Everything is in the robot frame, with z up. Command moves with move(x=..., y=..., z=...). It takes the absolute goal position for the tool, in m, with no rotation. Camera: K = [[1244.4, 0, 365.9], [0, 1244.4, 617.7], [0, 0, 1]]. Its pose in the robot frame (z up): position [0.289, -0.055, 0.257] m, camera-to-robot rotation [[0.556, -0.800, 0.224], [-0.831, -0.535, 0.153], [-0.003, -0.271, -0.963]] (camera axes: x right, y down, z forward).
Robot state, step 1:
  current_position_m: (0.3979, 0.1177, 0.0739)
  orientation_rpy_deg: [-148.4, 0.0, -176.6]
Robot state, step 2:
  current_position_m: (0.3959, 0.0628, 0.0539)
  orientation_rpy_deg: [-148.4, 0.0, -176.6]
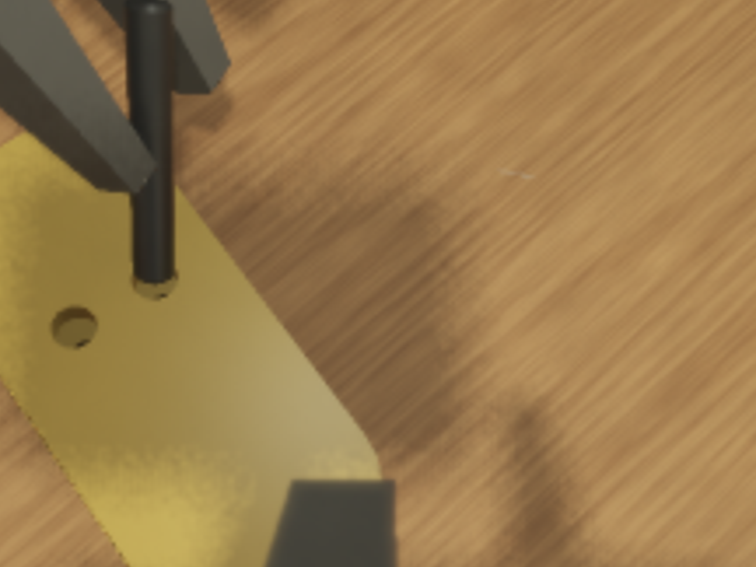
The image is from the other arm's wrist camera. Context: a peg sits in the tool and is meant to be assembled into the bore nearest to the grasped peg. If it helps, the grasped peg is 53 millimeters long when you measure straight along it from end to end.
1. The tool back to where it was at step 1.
move(x=0.3979, y=0.1177, z=0.0739)

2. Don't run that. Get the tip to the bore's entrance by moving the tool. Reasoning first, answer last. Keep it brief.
Now at (0.3959, 0.0628, 0.0539)
Move by (0.0005, 0.0005, -0.0020)
x: 0.3959 + 0.0005 = 0.3964
y: 0.0628 + 0.0005 = 0.0633
z: 0.0539 - 0.0020 = 0.0519
=> move(x=0.3964, y=0.0633, z=0.0519)
